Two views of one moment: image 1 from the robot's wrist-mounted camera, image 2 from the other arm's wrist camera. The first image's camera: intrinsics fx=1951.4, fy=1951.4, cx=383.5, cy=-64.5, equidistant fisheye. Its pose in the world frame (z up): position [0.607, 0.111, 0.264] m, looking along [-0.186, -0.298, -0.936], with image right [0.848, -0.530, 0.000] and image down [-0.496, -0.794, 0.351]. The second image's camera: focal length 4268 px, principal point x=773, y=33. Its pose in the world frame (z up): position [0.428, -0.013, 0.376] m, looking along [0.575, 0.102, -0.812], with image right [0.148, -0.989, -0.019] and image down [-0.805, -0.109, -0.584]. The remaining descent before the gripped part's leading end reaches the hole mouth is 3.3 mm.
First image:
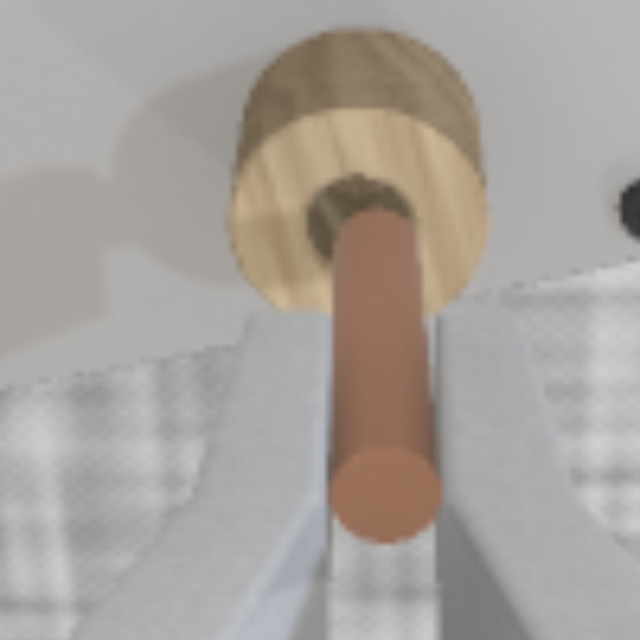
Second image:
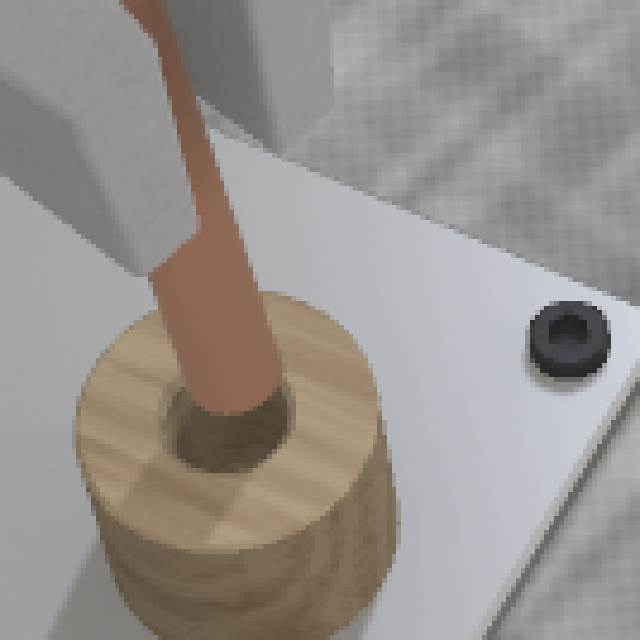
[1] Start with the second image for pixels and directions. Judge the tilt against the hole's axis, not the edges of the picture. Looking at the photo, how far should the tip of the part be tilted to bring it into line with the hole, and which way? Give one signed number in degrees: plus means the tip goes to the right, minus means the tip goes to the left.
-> -3.6°
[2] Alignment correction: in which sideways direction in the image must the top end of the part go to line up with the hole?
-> Right
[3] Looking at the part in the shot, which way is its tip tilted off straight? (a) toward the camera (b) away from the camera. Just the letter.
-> a
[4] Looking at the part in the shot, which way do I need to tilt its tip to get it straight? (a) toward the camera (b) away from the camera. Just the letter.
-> b
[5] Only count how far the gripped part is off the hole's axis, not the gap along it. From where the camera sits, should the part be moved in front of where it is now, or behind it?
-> in front
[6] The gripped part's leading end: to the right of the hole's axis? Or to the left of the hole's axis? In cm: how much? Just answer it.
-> Right, 0.12 cm
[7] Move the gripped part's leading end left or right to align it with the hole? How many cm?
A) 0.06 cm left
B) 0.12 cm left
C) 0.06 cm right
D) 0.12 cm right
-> B
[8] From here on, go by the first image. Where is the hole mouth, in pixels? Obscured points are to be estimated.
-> x=358, y=227
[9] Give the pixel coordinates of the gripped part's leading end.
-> x=376, y=248
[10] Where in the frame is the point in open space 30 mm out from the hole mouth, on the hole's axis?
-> x=352, y=452
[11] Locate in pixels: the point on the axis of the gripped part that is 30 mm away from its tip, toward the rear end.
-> x=383, y=427
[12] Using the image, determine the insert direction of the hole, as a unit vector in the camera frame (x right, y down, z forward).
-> [0.00, -0.35, 0.94]
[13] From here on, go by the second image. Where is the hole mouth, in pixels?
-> x=225, y=414
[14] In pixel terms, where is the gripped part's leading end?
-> x=234, y=374
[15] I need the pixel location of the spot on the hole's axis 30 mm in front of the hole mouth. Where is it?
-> x=164, y=163
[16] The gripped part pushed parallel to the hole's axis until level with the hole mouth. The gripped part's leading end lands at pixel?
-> x=241, y=400
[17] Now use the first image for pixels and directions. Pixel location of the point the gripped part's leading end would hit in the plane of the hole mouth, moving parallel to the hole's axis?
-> x=376, y=227
